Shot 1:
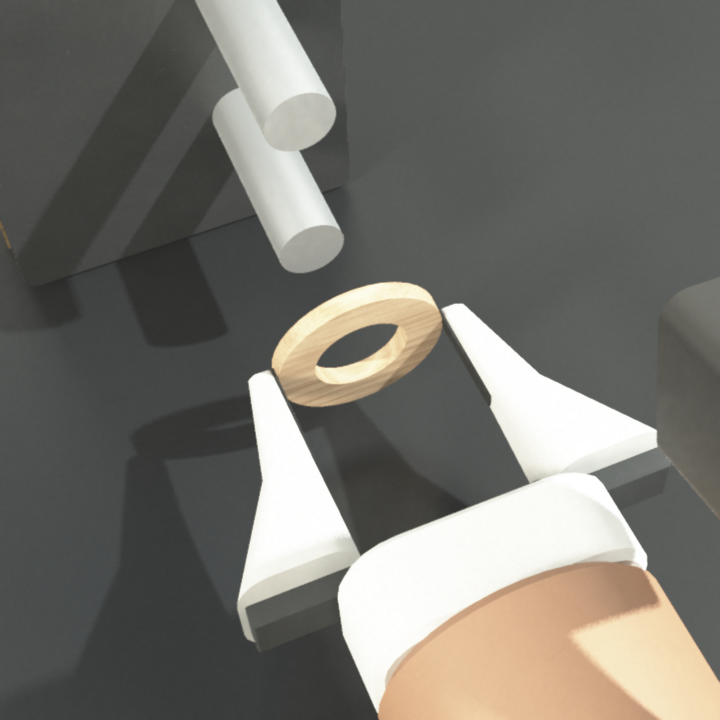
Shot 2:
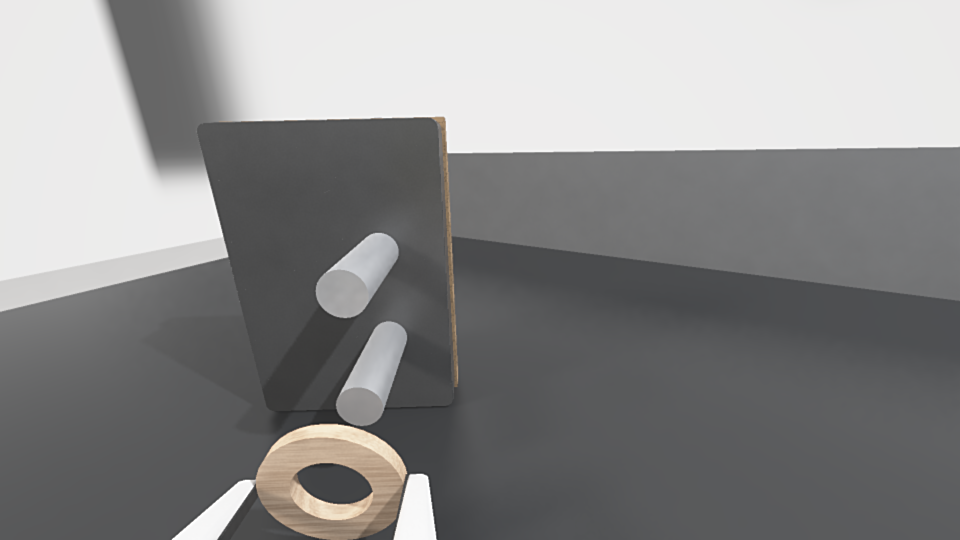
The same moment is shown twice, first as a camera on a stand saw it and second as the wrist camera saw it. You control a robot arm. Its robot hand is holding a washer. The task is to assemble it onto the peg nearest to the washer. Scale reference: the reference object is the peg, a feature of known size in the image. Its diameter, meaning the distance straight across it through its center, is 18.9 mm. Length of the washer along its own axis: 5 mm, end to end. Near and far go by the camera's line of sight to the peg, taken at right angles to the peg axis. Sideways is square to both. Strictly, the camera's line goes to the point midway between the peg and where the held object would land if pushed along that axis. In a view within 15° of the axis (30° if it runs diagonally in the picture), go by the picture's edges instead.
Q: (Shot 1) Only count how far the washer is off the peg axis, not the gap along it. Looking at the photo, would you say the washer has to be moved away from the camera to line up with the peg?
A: No
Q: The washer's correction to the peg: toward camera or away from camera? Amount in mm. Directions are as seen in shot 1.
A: Toward camera, 5 mm.
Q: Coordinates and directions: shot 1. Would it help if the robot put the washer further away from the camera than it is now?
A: No
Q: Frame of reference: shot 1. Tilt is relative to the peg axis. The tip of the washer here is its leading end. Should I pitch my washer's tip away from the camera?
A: Yes.
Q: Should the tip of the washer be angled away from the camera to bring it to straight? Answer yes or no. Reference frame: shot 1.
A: yes
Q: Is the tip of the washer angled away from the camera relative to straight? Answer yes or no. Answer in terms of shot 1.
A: no
